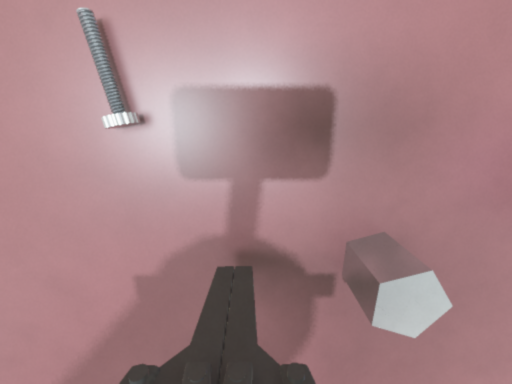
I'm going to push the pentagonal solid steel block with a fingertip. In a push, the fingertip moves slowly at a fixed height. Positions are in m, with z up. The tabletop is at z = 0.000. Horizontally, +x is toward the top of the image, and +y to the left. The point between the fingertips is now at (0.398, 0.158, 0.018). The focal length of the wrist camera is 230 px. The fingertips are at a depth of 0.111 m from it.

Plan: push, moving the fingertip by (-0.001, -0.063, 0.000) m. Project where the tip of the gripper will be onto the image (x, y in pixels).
(365, 278)

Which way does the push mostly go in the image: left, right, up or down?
right

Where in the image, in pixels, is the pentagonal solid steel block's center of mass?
(386, 278)

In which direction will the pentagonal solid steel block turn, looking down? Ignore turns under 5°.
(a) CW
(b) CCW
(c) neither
c

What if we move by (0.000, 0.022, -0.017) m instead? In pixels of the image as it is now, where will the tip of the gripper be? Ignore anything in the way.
(198, 257)
